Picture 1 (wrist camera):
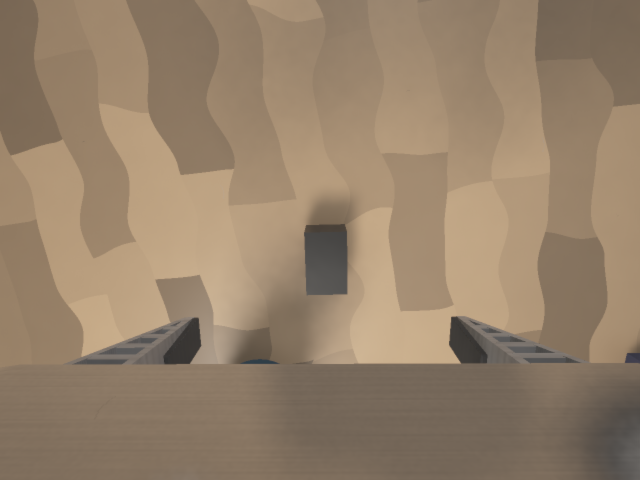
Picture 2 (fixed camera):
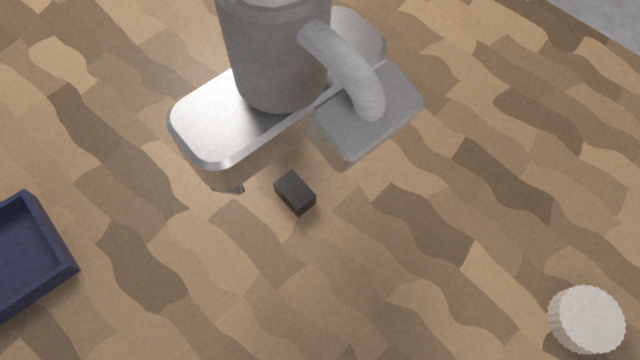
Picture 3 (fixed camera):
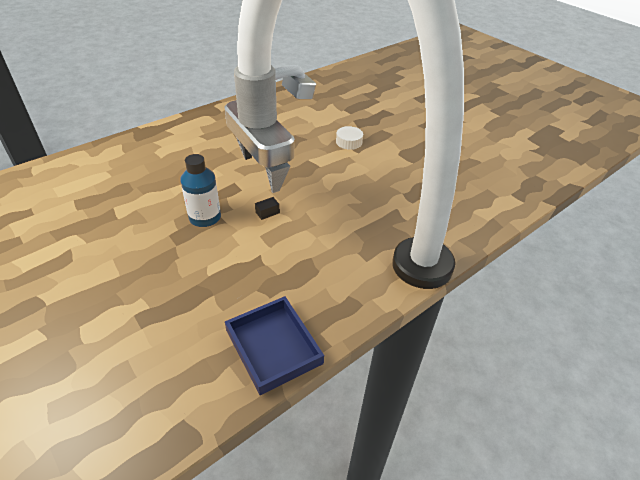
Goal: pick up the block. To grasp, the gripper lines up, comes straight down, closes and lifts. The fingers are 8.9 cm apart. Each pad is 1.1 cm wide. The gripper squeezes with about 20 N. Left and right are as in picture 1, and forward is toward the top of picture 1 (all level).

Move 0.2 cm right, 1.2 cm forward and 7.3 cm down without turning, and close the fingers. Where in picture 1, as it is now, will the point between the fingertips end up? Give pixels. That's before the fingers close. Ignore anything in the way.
(327, 246)

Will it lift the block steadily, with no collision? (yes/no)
yes
